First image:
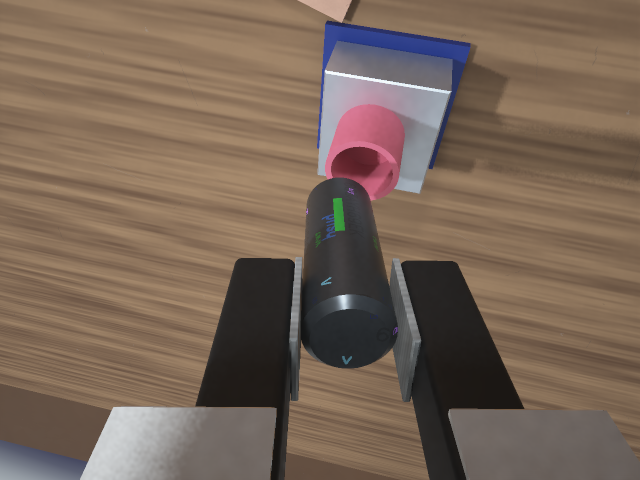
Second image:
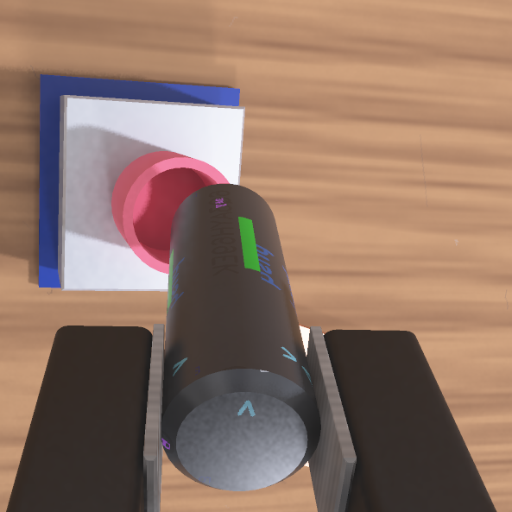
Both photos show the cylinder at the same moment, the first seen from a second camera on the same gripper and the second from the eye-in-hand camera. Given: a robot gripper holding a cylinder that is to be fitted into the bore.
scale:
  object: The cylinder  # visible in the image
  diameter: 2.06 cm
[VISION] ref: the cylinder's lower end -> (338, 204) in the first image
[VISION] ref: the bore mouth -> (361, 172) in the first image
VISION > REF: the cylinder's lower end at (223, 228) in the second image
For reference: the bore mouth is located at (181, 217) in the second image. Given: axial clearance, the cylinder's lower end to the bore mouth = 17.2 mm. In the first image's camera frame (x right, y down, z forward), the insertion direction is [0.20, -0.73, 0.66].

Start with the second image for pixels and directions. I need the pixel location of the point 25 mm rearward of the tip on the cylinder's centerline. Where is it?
(228, 292)

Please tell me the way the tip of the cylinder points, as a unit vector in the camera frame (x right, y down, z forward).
[-0.01, -0.52, 0.85]

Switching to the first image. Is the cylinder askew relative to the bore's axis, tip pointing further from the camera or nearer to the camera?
Further

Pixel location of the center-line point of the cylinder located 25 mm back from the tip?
(341, 245)

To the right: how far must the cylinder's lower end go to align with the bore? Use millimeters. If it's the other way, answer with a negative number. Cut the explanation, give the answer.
5

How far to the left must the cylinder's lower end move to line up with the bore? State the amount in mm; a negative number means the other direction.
-5

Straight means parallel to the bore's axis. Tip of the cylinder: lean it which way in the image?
Right

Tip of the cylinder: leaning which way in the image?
Left

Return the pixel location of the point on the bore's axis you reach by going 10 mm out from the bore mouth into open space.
(357, 191)

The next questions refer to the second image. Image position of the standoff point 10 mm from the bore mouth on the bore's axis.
(191, 224)

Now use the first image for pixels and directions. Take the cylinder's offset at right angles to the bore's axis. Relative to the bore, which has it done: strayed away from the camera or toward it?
away

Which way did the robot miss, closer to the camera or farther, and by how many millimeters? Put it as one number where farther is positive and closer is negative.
+1 mm

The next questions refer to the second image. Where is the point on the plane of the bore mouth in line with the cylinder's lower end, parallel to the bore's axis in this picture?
(203, 215)

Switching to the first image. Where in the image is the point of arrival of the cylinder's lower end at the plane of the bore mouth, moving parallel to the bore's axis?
(347, 171)
